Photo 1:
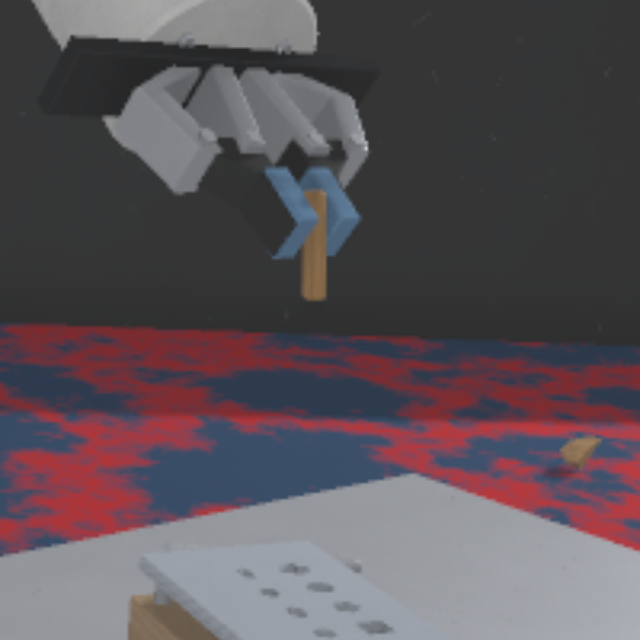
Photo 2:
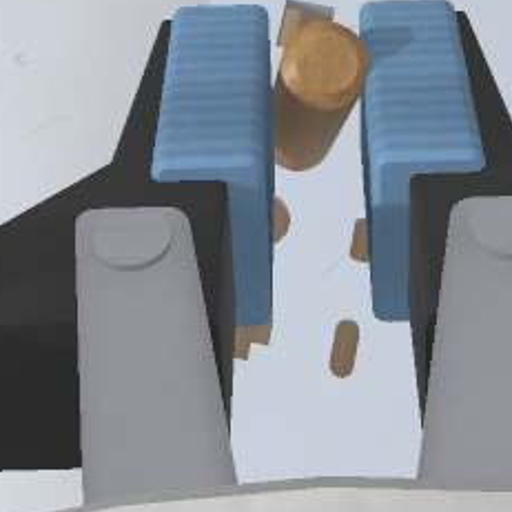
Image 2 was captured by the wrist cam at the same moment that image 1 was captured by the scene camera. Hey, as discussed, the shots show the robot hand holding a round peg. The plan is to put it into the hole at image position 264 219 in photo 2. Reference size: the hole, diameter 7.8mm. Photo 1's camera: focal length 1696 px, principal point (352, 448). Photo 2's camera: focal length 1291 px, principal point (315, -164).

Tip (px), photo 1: (314, 298)
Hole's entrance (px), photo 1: (320, 587)
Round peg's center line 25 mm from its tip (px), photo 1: (314, 204)
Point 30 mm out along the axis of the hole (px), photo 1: (330, 483)
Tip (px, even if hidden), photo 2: (296, 136)
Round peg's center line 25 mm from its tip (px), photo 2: (322, 73)
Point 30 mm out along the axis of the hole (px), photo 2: (254, 177)
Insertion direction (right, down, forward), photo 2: [0.01, 0.44, 0.90]
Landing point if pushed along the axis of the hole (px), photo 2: (308, 265)
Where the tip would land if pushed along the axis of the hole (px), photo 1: (286, 583)
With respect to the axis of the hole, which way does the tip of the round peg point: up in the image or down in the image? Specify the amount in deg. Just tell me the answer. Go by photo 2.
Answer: Up, 3°
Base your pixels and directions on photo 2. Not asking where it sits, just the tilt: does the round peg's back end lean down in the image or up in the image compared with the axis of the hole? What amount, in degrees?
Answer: Down, 3°
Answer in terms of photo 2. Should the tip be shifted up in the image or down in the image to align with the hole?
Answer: Up
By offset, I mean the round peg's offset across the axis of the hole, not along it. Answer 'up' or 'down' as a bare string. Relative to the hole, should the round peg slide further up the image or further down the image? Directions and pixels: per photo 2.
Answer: up
